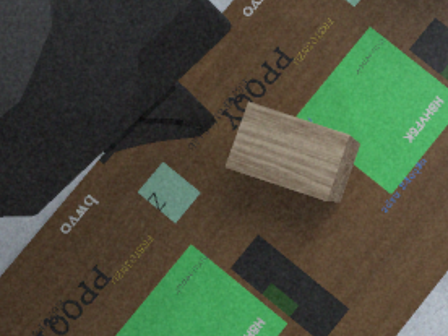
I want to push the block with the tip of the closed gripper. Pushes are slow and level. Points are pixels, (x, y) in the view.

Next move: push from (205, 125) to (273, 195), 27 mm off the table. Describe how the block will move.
It slides, and turns counterclockwise by about 40° (seen from above).
